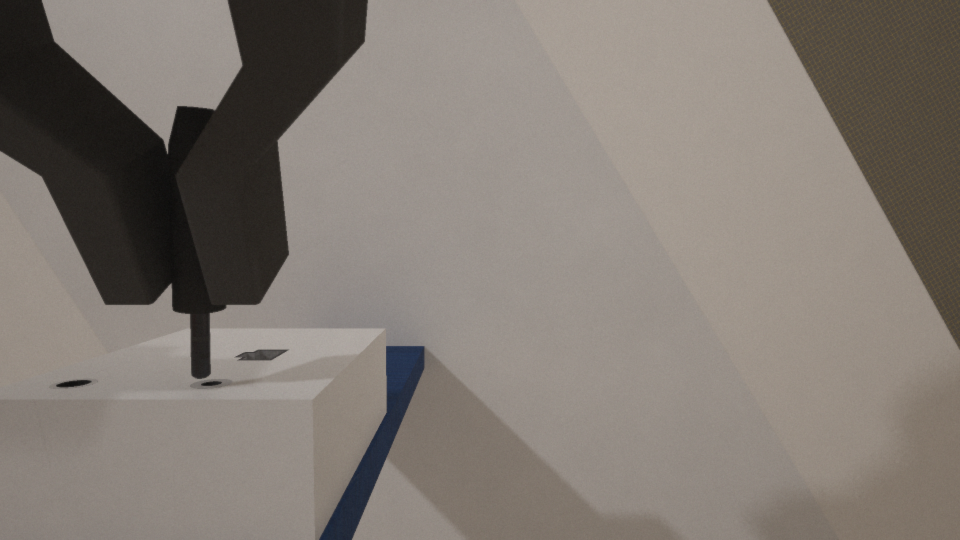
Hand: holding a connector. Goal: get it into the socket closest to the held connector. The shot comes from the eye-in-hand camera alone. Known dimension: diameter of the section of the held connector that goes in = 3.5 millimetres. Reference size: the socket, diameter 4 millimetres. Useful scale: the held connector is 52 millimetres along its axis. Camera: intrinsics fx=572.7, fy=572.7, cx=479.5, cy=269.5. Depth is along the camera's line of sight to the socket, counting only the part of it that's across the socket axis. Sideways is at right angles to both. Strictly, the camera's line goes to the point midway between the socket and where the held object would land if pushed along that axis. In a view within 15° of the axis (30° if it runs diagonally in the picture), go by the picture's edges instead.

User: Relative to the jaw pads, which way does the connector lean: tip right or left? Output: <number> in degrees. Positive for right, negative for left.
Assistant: -4

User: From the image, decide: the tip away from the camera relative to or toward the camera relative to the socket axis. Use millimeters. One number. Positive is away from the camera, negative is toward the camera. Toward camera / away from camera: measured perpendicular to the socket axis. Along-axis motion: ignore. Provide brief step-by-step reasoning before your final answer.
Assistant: Tip at [201, 376], socket at [211, 383]
Gap along the axis ≈ 2.4 mm
Pushed straight in, it lands at [201, 388]
Its miss has a component of 3.9 px toward the camera
Scale that way ≈ 1.16 px/mm
Offset = 3.9 / 1.16 = 3.4 mm
Answer: -3.4

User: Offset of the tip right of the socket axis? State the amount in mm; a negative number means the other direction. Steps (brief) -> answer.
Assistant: Tip at [201, 376], socket at [211, 383]
Gap along the axis ≈ 2.4 mm
Pushed straight in, it lands at [201, 388]
Its miss has a component of 10.1 px left
Scale that way ≈ 5.53 px/mm
Offset = 10.1 / 5.53 = 1.8 mm
Answer: -1.8

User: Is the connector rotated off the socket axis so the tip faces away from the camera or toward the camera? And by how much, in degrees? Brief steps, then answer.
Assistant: If it were straight, the connector would be seen about 78° from end-on
It's seen about 70° from end-on
Its back end leans 78 - 70 = 8° toward the camera, so its tip points away from the camera
Answer: 8 deg away

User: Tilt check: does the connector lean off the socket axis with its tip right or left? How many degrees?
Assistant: 1 deg left
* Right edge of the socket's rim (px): [222, 382]
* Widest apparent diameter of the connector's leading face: 14 px
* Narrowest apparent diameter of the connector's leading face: 4 px
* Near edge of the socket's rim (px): [211, 386]
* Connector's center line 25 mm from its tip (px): [198, 251]
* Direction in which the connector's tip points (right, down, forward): [-0.07, 0.98, 0.17]
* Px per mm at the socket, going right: 5.4
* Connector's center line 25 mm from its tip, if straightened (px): [197, 250]
